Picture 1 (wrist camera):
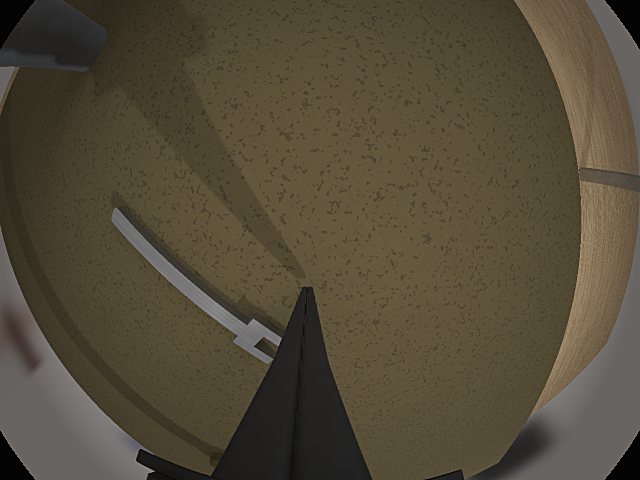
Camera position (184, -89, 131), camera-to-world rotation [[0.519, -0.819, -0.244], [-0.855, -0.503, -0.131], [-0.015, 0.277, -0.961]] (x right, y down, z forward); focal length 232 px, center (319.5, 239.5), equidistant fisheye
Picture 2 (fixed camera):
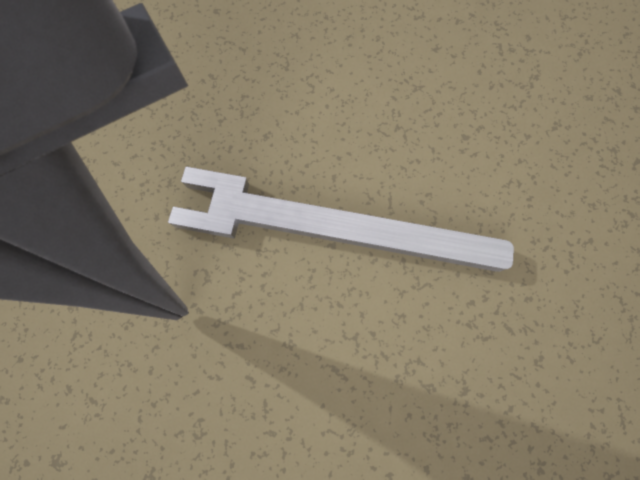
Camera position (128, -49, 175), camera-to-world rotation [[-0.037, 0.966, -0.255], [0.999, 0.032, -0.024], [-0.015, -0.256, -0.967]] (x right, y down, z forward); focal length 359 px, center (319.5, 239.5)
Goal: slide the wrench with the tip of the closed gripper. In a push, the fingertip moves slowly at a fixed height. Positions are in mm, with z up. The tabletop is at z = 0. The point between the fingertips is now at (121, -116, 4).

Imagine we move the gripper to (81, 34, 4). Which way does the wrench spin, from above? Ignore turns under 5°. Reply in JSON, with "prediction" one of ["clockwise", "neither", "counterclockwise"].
{"prediction": "counterclockwise"}
